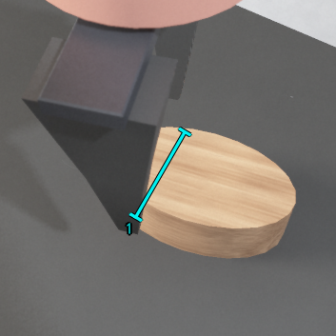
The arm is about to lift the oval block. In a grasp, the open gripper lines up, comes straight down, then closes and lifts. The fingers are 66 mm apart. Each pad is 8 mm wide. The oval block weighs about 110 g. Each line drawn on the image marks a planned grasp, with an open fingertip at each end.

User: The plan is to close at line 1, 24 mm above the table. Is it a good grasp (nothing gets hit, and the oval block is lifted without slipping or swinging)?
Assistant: Yes
